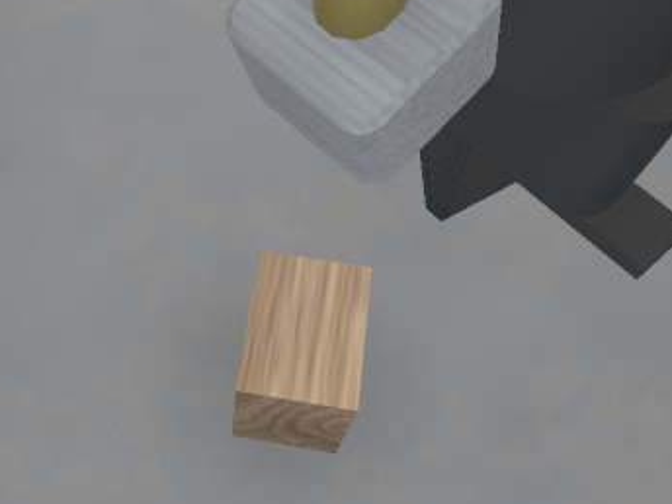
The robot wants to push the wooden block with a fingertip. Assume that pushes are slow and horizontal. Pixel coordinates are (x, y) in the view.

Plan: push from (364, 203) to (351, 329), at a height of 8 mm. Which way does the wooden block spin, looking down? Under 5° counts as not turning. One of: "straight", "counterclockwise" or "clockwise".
clockwise
